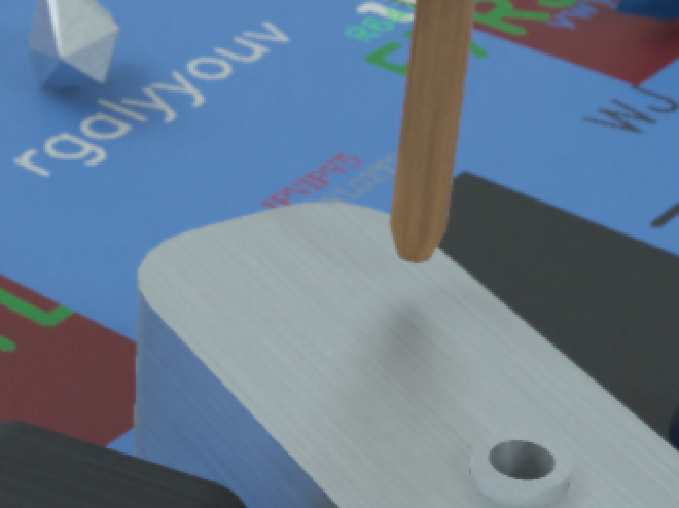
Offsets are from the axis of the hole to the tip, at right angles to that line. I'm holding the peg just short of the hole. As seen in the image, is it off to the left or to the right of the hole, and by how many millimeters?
To the left, 12 mm

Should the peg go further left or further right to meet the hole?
right

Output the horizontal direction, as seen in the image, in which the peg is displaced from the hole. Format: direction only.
left

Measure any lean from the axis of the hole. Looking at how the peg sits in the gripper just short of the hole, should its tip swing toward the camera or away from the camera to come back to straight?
Its tip should swing 2° away from the camera.

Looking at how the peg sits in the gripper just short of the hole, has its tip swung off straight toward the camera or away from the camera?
Its tip has swung 2° toward the camera.

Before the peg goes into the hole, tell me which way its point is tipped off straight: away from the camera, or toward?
Toward

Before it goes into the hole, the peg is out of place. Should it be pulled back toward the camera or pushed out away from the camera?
Pulled back

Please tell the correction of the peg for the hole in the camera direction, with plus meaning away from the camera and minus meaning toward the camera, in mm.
-29 mm
